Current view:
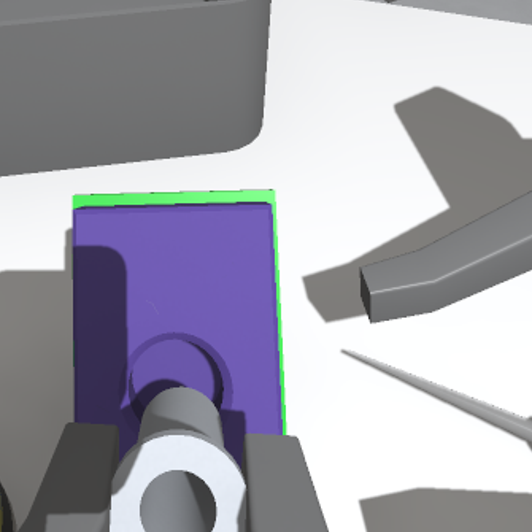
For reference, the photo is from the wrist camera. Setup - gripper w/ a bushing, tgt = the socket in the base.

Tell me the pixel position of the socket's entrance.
(175, 391)

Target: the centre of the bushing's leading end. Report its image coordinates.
(181, 429)

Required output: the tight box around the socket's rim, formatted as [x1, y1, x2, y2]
[127, 341, 223, 442]

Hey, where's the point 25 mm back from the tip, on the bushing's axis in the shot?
(178, 497)

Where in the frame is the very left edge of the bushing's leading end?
(140, 426)

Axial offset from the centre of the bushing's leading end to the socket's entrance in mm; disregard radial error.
7.9 mm

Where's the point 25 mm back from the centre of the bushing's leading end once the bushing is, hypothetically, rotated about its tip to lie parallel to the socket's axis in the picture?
(178, 496)

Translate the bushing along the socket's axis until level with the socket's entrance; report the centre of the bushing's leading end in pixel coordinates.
(181, 413)

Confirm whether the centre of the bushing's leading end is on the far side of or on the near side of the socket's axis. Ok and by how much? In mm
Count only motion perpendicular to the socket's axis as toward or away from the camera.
far side, 3.9 mm

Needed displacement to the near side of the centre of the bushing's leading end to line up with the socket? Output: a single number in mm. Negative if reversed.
+3.9

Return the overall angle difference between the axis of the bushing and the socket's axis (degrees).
0.2°
